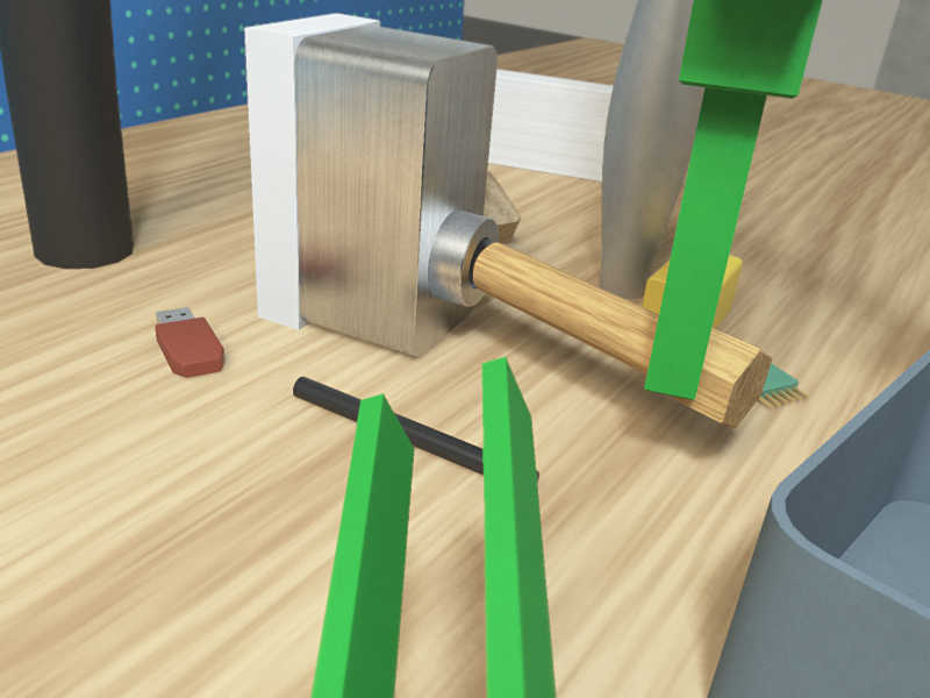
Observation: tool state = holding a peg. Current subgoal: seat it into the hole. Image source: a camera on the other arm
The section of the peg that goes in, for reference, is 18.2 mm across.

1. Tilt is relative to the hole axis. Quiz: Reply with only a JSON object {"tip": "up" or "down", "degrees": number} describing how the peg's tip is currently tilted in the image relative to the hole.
{"tip": "up", "degrees": 8}

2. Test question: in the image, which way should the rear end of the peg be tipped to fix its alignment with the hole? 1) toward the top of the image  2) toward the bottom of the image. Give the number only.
1

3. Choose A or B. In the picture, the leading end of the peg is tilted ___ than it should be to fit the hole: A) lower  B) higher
B

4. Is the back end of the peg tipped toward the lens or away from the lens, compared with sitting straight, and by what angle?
Toward the lens, 17°

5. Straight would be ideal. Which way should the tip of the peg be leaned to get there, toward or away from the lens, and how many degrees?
Toward the lens, 17°

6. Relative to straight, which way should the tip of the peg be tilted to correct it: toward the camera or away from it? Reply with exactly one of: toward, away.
toward
